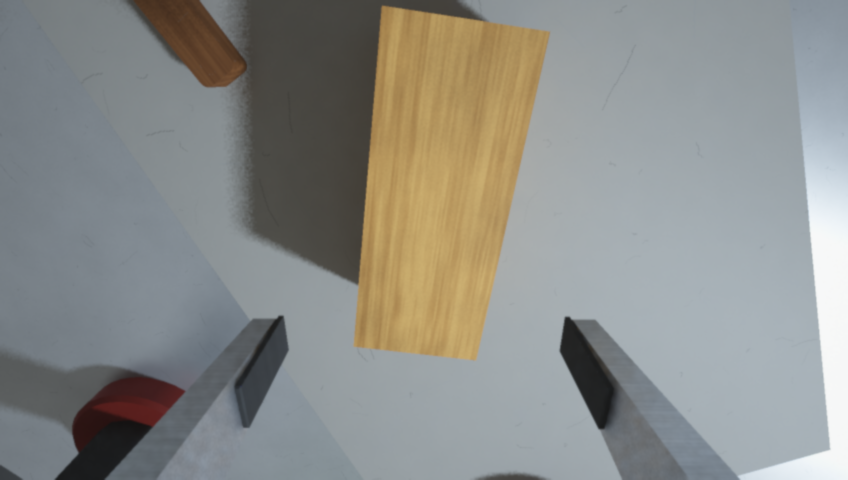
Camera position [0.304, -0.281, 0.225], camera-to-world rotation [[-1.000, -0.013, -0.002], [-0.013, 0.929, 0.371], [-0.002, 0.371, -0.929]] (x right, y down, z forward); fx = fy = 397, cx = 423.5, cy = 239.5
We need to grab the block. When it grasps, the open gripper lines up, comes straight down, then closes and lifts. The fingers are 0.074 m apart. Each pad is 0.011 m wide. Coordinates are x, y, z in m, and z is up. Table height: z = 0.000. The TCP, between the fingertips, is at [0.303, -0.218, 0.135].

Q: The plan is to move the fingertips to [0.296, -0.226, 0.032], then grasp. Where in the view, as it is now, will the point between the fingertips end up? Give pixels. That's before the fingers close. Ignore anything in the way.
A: [439, 200]

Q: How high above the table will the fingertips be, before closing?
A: 0.032 m

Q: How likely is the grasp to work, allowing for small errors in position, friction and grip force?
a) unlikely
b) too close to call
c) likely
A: c

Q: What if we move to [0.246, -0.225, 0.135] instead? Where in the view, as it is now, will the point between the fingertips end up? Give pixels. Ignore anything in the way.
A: [642, 315]

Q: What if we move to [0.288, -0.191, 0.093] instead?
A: [462, 328]

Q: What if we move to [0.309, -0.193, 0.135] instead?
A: [402, 404]

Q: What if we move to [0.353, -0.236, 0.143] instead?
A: [213, 287]

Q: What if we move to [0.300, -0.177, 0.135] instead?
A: [434, 447]

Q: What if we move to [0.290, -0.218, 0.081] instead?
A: [458, 253]
